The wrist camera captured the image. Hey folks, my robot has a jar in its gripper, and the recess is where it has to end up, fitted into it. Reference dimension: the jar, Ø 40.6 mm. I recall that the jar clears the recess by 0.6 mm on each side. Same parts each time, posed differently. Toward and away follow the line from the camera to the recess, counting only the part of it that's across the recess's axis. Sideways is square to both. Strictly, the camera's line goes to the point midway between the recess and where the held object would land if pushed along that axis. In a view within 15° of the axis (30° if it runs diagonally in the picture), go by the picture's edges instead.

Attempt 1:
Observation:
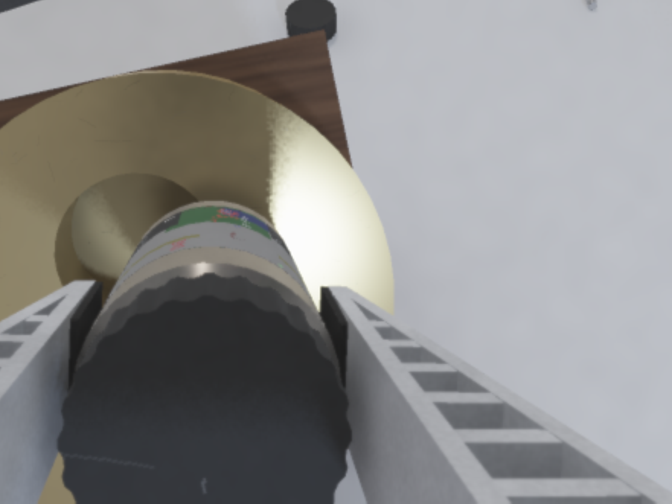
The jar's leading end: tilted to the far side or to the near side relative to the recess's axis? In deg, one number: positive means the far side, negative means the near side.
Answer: +3
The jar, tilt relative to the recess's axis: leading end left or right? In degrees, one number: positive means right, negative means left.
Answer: +2
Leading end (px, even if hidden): (212, 282)
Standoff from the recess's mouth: 0.0149 m

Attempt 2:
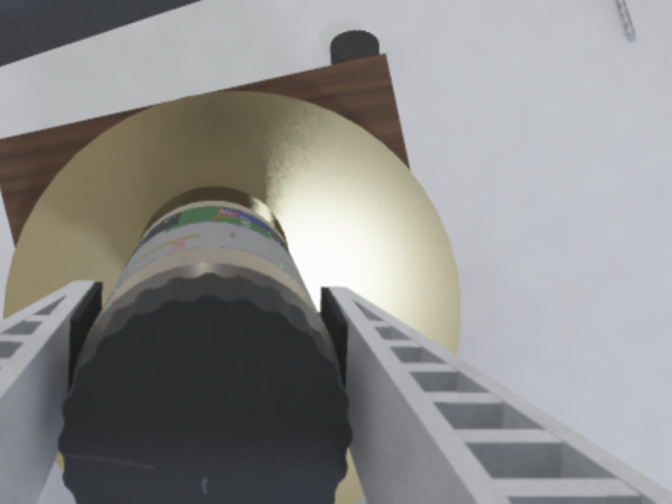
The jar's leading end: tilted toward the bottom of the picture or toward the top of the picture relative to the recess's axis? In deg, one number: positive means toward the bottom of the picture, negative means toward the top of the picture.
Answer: 0
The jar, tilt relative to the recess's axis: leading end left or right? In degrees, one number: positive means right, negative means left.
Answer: 0
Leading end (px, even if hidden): (212, 282)
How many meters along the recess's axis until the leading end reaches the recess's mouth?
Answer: Hard to tell from nearly end-on: about 0.0100 to 0.0310 m. A side view would settle it.

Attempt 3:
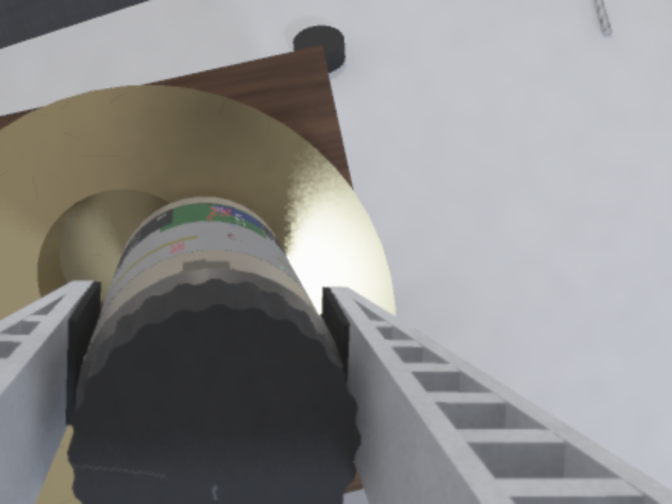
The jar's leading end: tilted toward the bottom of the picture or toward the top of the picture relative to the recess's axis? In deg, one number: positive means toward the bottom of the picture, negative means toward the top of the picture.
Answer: -2
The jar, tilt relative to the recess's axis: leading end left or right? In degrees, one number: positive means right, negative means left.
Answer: -3
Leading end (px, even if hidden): (202, 277)
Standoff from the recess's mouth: 0.0055 m

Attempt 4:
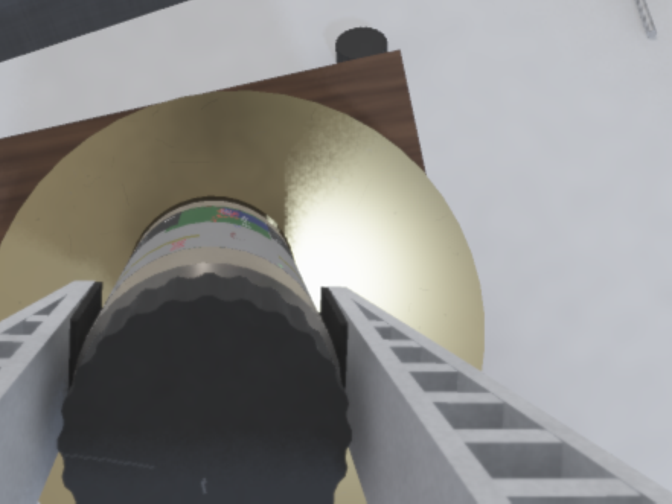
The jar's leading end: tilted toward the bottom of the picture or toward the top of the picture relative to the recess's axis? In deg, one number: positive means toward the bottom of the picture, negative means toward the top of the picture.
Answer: 0
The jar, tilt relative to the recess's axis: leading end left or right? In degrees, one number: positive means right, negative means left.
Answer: 0
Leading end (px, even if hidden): (212, 282)
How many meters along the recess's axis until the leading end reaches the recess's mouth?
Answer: Hard to tell from nearly end-on: about 0.0000 to 0.0120 m. A side view would settle it.

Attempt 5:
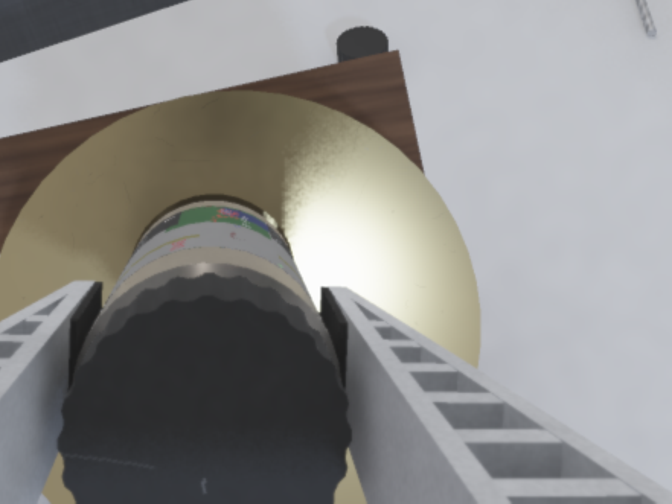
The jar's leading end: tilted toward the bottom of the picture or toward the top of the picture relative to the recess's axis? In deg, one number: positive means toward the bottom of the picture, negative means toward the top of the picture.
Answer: 0
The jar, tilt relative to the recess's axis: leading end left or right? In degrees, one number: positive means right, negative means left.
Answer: 0
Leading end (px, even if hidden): (212, 282)
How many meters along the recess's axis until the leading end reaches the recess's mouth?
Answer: Hard to tell from nearly end-on: about 0.0000 to 0.0150 m. A side view would settle it.

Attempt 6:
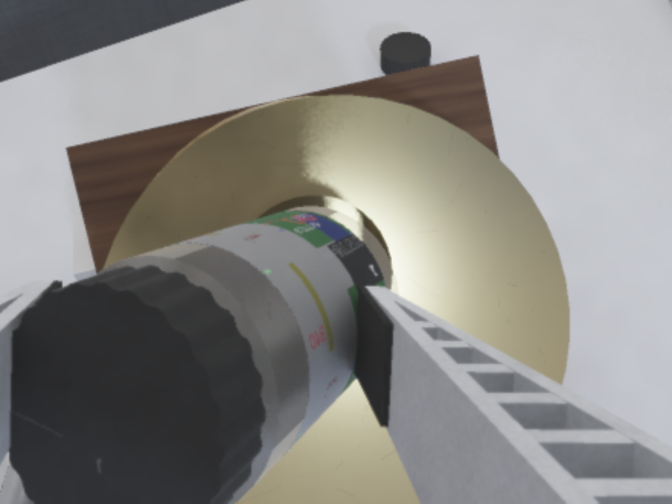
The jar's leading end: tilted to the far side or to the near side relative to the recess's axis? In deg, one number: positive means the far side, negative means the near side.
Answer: +16
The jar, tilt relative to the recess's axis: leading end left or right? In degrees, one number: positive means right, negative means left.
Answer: +25
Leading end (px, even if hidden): (318, 289)
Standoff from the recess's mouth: 0.0136 m

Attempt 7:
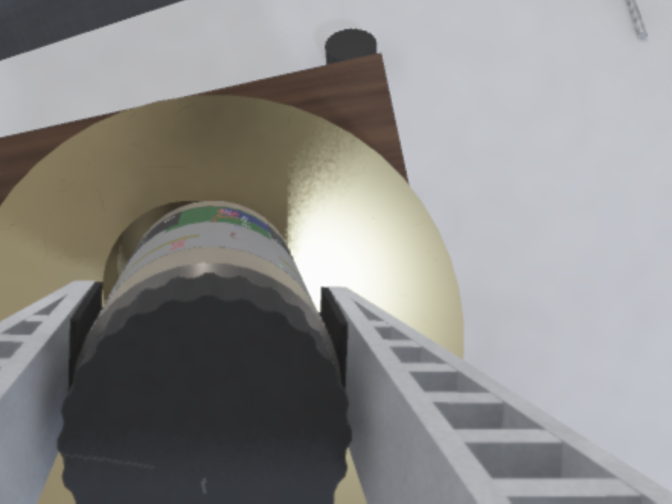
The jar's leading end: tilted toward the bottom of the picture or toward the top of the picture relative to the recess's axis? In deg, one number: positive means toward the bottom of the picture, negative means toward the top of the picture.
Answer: 0
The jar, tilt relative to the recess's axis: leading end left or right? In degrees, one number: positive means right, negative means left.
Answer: 0
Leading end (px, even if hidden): (212, 282)
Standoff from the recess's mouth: 0.0012 m

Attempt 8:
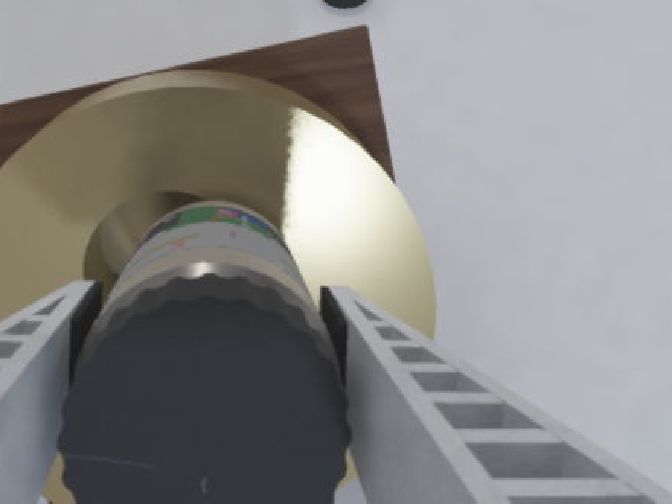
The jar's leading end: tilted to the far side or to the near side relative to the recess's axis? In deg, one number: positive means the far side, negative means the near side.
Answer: +10
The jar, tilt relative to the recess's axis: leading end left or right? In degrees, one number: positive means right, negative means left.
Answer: +1
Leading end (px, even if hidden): (212, 282)
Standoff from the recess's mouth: 0.0055 m
